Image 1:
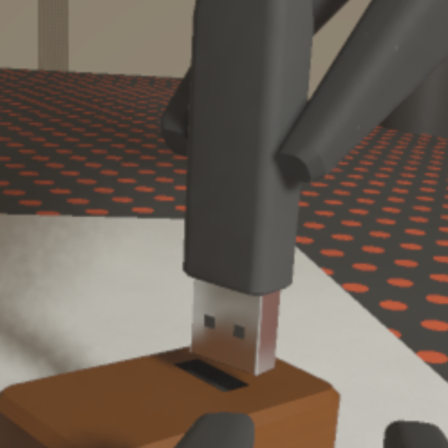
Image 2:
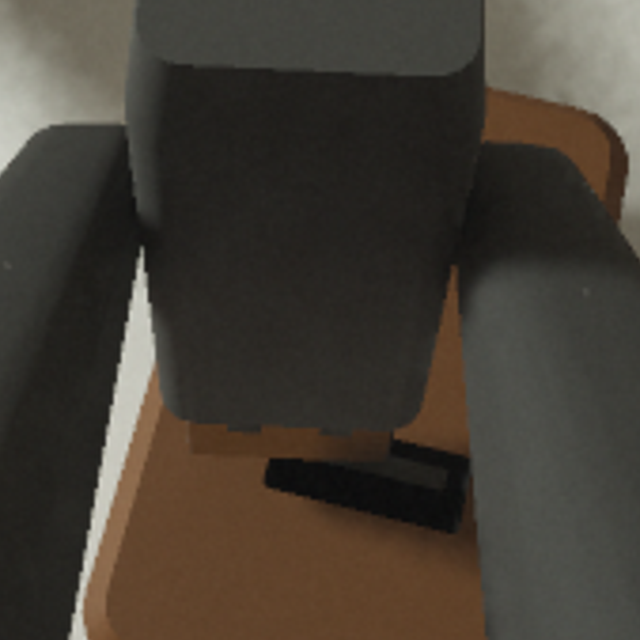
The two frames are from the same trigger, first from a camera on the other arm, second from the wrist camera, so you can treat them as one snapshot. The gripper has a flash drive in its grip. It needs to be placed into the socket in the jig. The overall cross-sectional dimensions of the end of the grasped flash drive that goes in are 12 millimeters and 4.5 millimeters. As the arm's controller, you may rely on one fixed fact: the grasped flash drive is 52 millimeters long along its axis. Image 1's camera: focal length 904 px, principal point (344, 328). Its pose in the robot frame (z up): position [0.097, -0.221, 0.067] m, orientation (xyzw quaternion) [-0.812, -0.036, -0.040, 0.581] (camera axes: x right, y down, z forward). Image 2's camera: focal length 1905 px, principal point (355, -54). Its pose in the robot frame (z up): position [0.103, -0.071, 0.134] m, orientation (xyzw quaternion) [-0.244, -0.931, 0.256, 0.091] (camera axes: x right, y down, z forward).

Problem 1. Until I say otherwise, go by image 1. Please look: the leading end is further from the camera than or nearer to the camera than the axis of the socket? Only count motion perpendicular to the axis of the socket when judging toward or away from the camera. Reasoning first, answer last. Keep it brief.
Image 1: leading end at (232, 360), socket at (210, 374)
Image 2: leading end at (290, 423), socket at (368, 472)
Let g be the gap along the axis, d the offset away from image 1's camera, and s the offset to the right in image 1
s ≈ 2.9 mm
In image 1 it looks 2.2 mm out along the axis: 0.92 g + 0.38 d = 2.2
In image 2 it looks 2.0 mm out along the axis: 0.28 g - 0.66 d - 0.7 s = 2.0
Solving: g = 4.2 mm, d = -4.3 mm
Answer: nearer
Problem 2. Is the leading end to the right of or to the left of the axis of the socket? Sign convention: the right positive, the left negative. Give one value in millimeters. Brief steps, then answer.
Leading end at (232, 360), socket at (210, 374)
Gap along the axis ≈ 4.1 mm
Pushed straight in, it lands at (230, 387)
Its miss has a component of 20.2 px to the right
Scale that way ≈ 6.93 px/mm
Offset = 20.2 / 6.93 = 2.9 mm
Answer: 2.9
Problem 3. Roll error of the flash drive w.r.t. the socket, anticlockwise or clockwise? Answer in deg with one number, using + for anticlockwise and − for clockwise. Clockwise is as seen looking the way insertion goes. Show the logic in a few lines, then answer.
Across its leading end, its midline runs from (200, 349) to (265, 372)
Matched to the socket, that would run from (206, 347) to (259, 374)
So it's rolled about 12° anticlockwise
Answer: 12
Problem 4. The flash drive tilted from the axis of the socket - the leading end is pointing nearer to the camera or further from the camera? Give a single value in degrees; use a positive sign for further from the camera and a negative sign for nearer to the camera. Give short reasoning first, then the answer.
Leading end at (232, 360)
30 mm back along its center line: (245, 148)
If it were straight, that would be at (247, 148)
The difference has a component of 0.4 px nearer to the camera
At about 1.11 px/mm, that's 0.4 / 1.11 = 0.4 mm
Its top leans asin(0.4 / 30) = 1° that way, so its leading end points further from the camera
Answer: 1
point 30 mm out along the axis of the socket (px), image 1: (223, 172)
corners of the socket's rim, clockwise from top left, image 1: (172, 364), (198, 358), (251, 385), (224, 392)
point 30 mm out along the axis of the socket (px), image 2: (399, 296)
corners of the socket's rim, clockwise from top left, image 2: (281, 410), (474, 457), (458, 535), (261, 486)
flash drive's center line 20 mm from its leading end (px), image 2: (296, 298)
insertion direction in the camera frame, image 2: [-0.04, 0.52, 0.85]
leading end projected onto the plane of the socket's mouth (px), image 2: (289, 443)
